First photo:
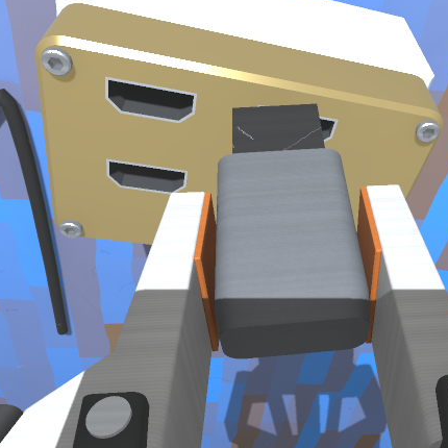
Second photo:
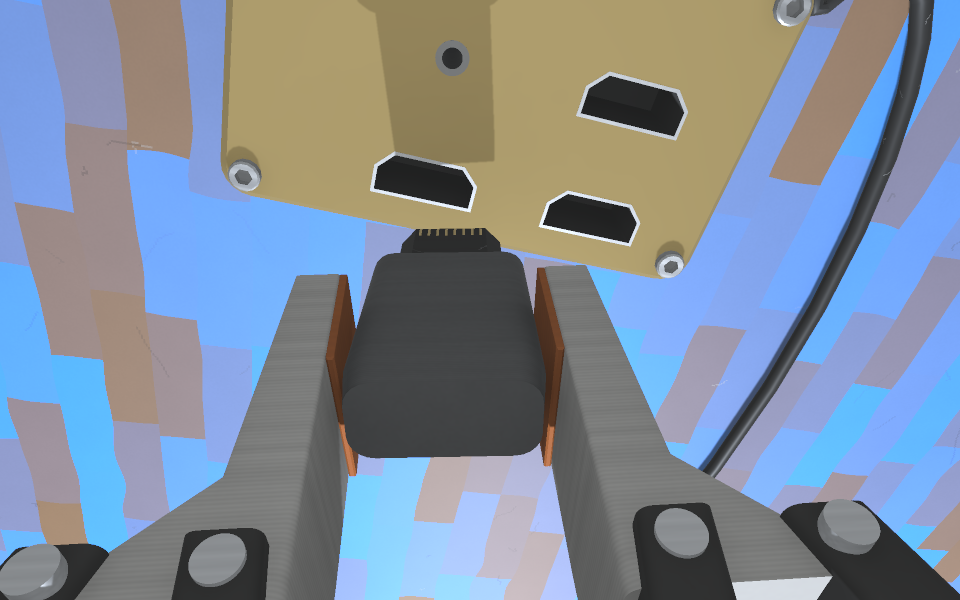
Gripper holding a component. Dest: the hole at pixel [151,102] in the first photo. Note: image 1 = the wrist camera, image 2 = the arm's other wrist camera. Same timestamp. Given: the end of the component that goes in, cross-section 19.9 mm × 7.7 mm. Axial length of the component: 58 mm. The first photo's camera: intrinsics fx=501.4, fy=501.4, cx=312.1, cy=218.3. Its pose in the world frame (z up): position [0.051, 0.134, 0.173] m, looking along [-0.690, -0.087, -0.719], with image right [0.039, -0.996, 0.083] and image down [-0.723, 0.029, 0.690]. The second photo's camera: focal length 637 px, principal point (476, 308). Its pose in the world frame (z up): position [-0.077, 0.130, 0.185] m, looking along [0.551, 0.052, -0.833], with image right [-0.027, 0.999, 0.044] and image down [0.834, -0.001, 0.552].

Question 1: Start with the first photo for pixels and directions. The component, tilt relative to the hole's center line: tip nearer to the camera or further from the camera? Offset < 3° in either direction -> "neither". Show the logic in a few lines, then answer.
Tip at (275, 118)
50 mm back along its center line: (291, 296)
If it were straight, that would be at (284, 279)
The difference has a component of 19.0 px further from the camera
At about 3.77 px/mm, that's 19.0 / 3.77 = 5.0 mm
Its rear end leans asin(5.0 / 50) = 6° that way, so its tip points nearer to the camera
Answer: nearer
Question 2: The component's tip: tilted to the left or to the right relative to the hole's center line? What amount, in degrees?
left, 3°
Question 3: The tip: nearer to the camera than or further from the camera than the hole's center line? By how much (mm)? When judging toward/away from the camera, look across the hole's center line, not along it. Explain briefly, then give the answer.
The first photo: tip at (275, 118), hole at (151, 102)
The second photo: tip at (451, 245), hole at (592, 217)
Let g be the gap along the axis, d the offset away from the first photo's camera, and s the offset to the right in the first photo
s ≈ 30.2 mm
In the first photo it looks -5.8 mm out along the axis: 0.54 g + 0.82 d - 0.17 s = -5.8
In the second photo it looks -6.9 mm out along the axis: 0.47 g - 0.68 d - 0.56 s = -6.9
Solving: g = 10.3 mm, d = -7.6 mm
Answer: nearer, 7.6 mm
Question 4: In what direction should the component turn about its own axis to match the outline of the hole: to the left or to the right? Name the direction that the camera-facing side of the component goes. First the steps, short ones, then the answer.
Across its tip, its midline runs from (233, 120) to (316, 115)
Matched to the hole, that would run from (234, 111) to (315, 124)
So it's rolled about 14° to the left
Answer: right
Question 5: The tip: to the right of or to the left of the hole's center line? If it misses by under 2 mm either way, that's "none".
right
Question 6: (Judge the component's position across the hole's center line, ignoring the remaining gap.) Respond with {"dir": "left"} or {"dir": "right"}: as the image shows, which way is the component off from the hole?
{"dir": "right"}
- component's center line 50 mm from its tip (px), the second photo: (445, 383)
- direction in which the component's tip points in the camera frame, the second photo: [-0.02, -0.46, 0.89]
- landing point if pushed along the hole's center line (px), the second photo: (450, 223)
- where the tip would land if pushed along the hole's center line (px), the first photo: (274, 95)
